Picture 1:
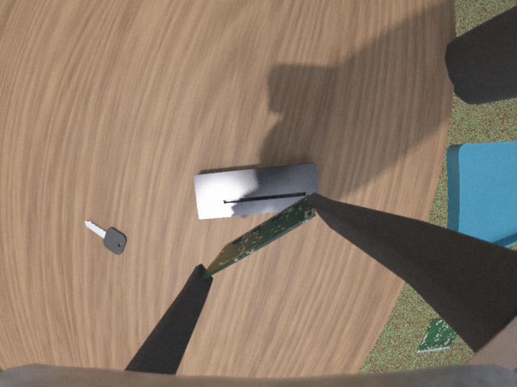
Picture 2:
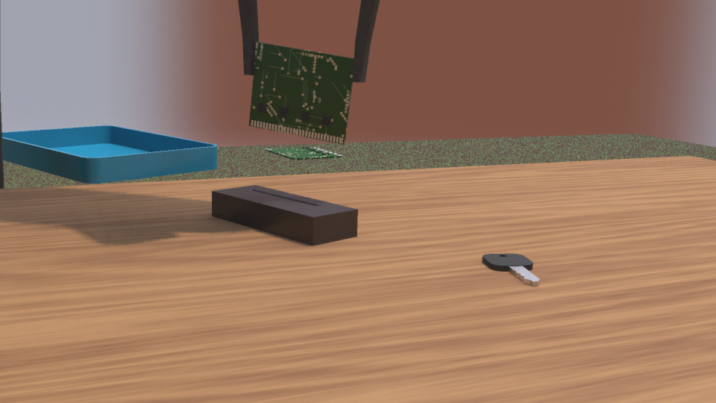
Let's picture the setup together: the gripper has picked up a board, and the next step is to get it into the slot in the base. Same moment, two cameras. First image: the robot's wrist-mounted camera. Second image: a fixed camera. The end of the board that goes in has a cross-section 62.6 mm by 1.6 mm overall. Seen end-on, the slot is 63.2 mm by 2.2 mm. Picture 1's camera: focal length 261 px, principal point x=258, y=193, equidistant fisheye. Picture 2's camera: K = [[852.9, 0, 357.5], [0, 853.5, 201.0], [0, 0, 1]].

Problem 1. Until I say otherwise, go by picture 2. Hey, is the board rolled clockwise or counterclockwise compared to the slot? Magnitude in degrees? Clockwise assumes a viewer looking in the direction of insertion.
Counterclockwise, 28°
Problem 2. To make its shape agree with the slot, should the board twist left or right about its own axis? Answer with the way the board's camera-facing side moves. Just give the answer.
Left
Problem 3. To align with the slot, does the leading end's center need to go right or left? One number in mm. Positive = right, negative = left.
-7.4
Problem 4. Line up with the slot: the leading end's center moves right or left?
Left
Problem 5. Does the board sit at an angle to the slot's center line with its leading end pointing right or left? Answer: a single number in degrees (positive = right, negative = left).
-5
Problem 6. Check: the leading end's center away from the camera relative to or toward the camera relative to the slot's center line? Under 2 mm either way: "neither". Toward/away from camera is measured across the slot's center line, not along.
Away
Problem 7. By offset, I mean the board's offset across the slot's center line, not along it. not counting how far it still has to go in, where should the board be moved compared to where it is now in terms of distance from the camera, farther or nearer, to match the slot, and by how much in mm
nearer, 5.6 mm
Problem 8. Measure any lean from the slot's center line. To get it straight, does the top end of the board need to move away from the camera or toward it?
Away
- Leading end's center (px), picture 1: x=266, y=221
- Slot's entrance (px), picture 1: x=264, y=198
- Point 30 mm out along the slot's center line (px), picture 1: x=265, y=204
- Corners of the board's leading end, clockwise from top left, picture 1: x=227, y=243, x=306, y=195, x=308, y=197, x=228, y=245
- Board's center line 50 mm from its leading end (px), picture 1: x=253, y=249
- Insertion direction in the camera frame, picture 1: [0.00, -0.13, 0.99]
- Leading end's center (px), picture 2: x=296, y=134
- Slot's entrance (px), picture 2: x=283, y=197
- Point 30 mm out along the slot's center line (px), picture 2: x=283, y=148
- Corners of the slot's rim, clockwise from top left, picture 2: x=250, y=189, x=253, y=189, x=318, y=205, x=316, y=205
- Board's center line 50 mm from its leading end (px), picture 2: x=305, y=52
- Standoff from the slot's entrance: 37.6 mm
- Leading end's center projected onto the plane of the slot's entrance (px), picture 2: x=295, y=195
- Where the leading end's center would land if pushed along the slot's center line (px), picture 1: x=265, y=209
